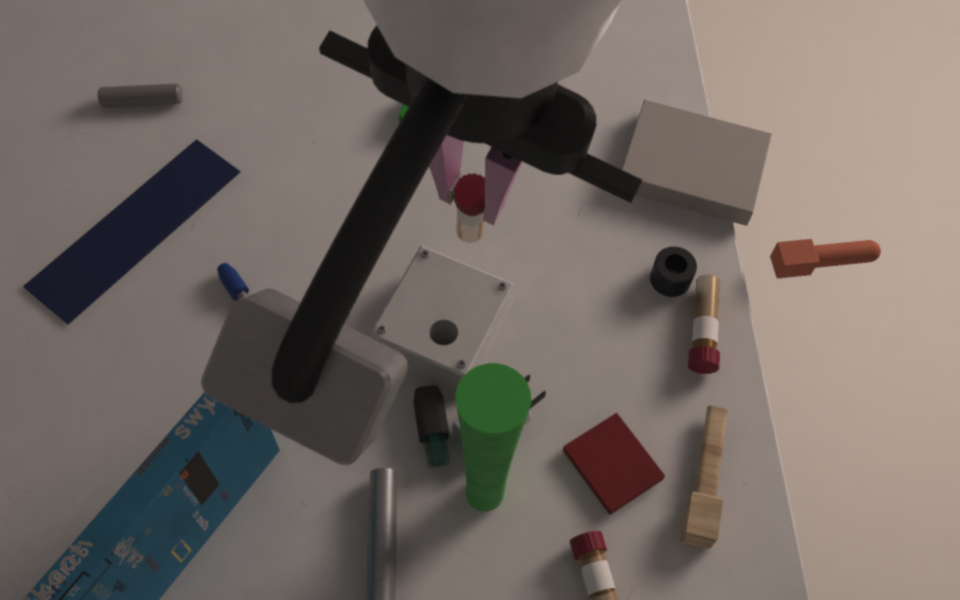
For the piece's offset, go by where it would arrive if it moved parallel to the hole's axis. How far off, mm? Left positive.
-13.3 mm

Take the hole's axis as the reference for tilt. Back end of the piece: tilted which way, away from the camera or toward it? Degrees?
Toward the camera, 14°

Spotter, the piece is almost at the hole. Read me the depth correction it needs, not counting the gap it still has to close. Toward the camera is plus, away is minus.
+28.7 mm

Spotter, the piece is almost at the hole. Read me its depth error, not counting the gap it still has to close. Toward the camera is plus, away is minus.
-28.7 mm
